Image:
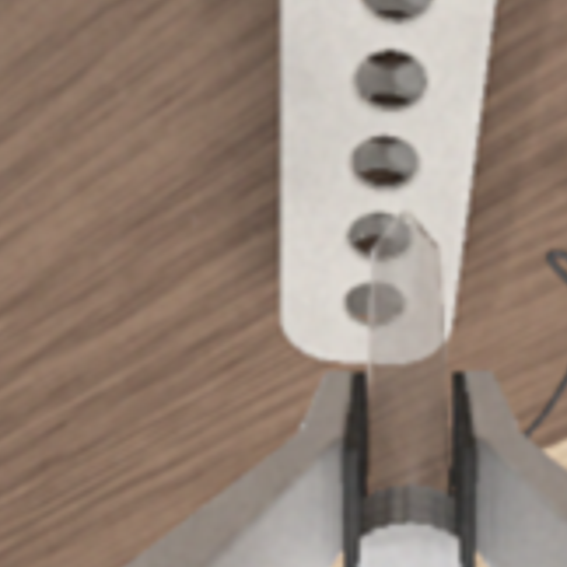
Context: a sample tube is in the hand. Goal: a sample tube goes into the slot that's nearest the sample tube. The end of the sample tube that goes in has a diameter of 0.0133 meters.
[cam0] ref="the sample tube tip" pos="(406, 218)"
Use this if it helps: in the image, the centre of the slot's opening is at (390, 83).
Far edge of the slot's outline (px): (390, 114)
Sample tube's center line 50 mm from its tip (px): (407, 410)
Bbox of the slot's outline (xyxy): [355, 51, 426, 114]
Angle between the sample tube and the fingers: 29.3 degrees
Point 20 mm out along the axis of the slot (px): (389, 133)
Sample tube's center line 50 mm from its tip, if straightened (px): (405, 402)
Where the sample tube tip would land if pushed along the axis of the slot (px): (406, 107)
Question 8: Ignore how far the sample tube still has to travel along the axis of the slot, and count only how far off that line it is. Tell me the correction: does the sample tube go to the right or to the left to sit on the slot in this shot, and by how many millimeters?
To the left, 3.6 millimeters
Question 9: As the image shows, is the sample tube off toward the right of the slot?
Yes
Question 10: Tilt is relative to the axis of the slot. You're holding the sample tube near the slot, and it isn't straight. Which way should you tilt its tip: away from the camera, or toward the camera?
away
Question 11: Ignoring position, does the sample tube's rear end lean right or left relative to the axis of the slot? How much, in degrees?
Right, 0.5 degrees
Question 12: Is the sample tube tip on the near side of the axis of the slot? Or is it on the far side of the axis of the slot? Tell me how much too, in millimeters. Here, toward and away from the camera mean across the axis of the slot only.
Far side, 5.9 mm
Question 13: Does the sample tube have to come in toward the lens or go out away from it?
in
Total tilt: 2.3 degrees
